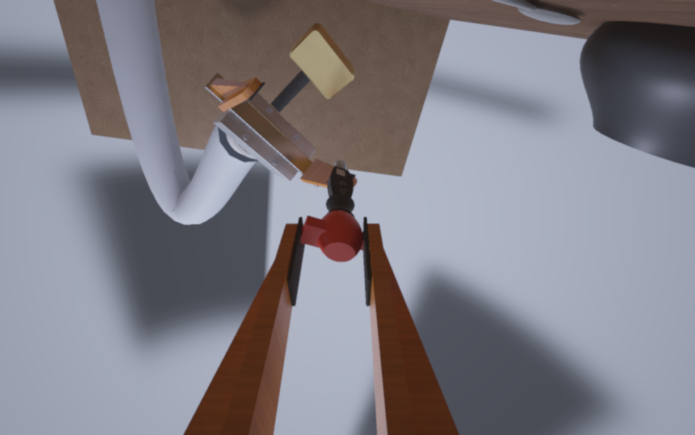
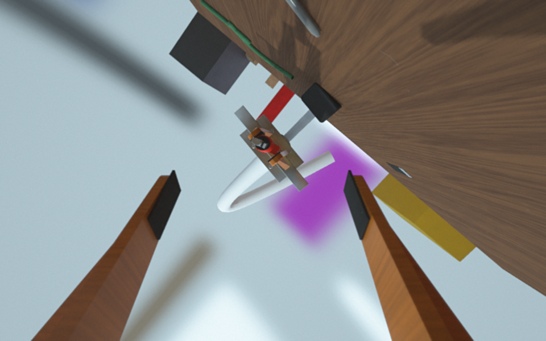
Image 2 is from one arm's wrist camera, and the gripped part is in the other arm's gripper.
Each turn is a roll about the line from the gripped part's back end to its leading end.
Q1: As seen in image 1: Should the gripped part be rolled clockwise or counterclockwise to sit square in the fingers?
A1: counterclockwise
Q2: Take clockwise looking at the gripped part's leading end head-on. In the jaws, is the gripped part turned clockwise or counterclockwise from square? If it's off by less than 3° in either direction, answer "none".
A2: counterclockwise
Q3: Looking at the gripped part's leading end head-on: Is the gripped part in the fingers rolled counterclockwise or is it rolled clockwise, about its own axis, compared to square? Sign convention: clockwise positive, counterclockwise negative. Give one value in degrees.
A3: -21
